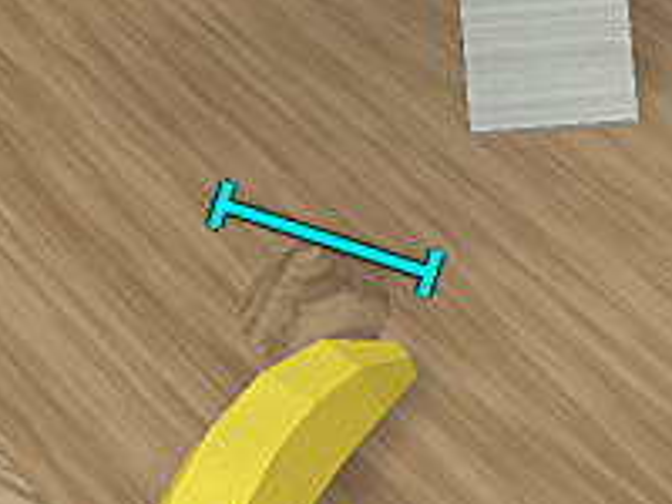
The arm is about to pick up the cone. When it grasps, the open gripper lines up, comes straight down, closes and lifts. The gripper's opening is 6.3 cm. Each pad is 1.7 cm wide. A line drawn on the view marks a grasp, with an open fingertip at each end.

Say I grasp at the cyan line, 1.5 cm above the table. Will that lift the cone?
No.
